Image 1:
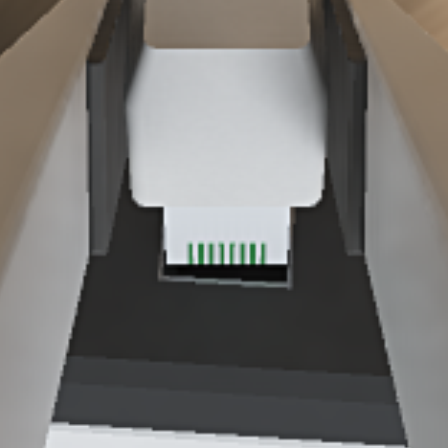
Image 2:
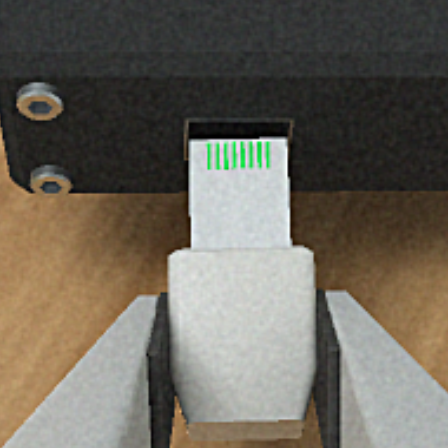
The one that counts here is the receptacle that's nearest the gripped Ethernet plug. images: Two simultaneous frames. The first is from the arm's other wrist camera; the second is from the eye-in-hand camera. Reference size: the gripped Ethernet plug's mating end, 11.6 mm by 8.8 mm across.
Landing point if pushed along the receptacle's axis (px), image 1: (227, 239)
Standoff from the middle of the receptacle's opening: 1.3 mm
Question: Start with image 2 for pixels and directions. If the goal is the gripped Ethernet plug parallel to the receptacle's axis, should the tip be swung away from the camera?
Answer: Yes
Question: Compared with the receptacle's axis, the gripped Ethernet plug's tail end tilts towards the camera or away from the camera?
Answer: Away
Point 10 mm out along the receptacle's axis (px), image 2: (241, 207)
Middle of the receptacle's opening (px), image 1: (227, 242)
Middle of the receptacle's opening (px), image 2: (237, 139)
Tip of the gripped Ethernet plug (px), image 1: (226, 235)
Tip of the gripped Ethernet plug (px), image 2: (238, 149)
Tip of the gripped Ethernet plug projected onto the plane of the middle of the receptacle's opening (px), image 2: (237, 141)
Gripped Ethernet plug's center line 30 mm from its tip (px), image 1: (226, 36)
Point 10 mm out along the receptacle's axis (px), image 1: (224, 206)
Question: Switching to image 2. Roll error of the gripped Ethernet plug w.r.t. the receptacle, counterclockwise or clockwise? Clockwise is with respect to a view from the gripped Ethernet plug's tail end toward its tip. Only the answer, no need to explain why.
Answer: Counterclockwise
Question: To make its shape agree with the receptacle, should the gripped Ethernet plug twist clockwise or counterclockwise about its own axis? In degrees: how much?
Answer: Clockwise, 4°
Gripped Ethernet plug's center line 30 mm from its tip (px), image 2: (244, 389)
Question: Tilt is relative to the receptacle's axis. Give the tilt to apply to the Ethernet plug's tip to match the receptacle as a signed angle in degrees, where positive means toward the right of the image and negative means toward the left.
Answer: -2°
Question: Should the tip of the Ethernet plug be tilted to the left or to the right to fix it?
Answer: The tip should be tilted to the left.
